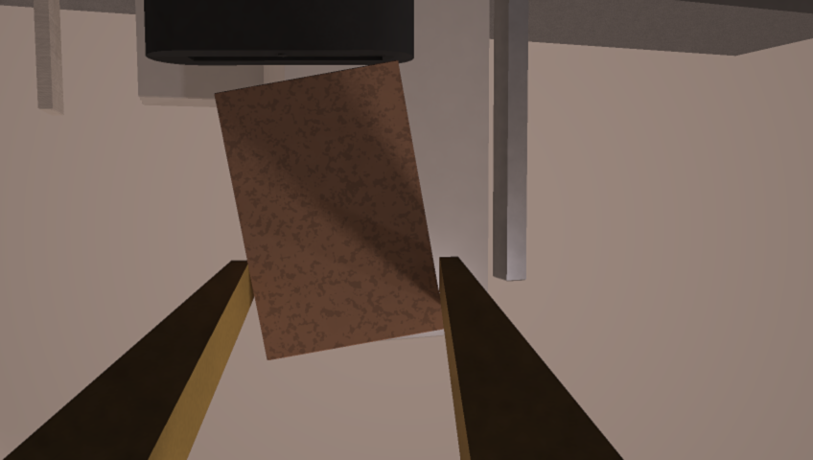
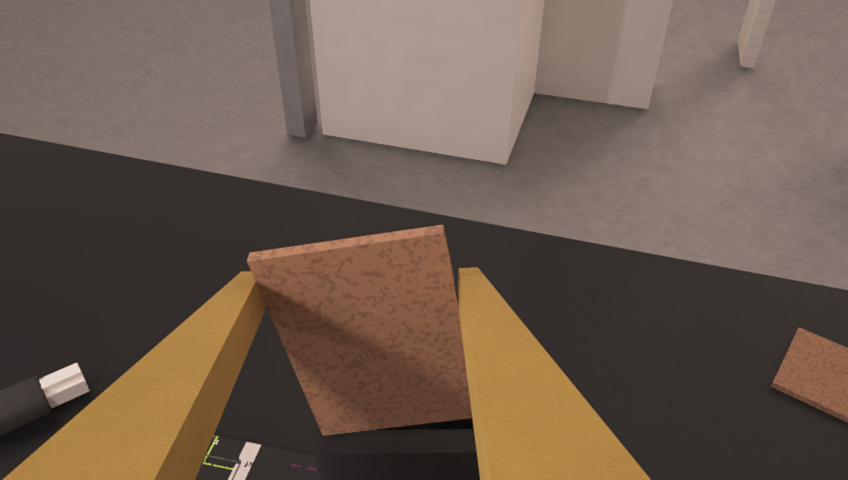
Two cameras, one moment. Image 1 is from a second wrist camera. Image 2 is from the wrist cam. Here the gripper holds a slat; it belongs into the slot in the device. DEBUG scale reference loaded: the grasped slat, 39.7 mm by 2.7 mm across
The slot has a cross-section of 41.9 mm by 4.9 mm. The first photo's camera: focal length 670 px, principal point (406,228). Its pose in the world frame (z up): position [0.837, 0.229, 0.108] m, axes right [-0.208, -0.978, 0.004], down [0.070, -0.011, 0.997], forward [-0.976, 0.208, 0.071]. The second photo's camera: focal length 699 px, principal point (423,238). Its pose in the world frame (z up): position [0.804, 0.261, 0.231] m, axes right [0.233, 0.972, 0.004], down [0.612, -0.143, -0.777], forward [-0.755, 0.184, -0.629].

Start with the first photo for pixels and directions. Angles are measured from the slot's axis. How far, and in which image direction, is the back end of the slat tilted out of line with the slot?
10° to the right
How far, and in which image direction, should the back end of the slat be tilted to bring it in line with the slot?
10° to the left
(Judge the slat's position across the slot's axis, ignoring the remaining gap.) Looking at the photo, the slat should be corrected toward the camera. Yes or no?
No
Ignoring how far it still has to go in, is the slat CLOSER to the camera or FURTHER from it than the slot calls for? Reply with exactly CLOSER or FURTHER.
CLOSER
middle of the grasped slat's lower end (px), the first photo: (306,77)
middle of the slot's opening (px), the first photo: (286,58)
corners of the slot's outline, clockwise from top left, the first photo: (187,56), (382,56), (382,60), (194,60)
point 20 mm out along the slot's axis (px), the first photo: (288,150)
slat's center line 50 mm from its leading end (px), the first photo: (349,304)
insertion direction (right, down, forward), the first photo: [0.00, -1.00, -0.07]
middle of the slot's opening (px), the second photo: (419,421)
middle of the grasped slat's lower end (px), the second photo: (400,422)
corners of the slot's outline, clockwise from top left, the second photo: (339,414), (499,412), (501,428), (337,430)
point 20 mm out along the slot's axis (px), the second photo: (419,370)
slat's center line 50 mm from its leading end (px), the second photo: (354,275)
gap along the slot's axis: 4.6 mm
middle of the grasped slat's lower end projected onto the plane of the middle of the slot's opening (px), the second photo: (401,433)
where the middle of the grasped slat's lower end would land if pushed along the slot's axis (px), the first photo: (306,55)
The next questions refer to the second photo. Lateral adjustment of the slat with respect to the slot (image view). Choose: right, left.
Right
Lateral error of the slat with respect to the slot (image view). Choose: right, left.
Left
